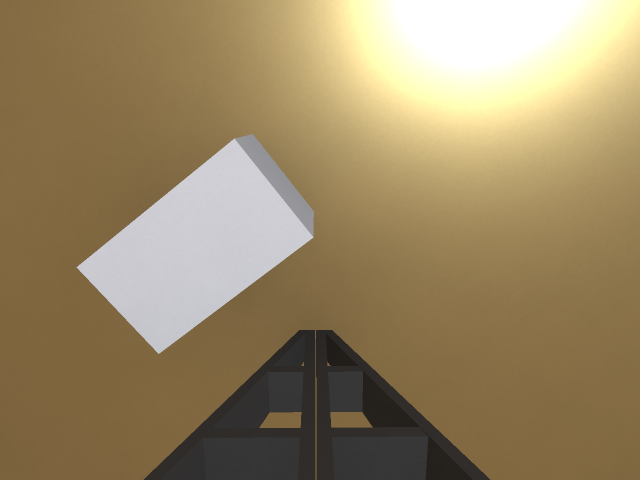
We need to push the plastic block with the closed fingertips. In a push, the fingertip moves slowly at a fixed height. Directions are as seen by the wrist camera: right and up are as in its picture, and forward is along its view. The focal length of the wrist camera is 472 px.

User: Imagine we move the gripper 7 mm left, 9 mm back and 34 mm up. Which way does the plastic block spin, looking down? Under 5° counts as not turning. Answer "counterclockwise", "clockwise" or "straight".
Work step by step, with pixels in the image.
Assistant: The push goes from [315, 342] to [282, 197].
In the image, it goes mostly up.
The center of mass is at [209, 236]. Projected to the push's height, it's at [217, 227].
The push's line passes right of the center of mass.
Pushing up, right of the center of mass, turns it counterclockwise.
Answer: counterclockwise
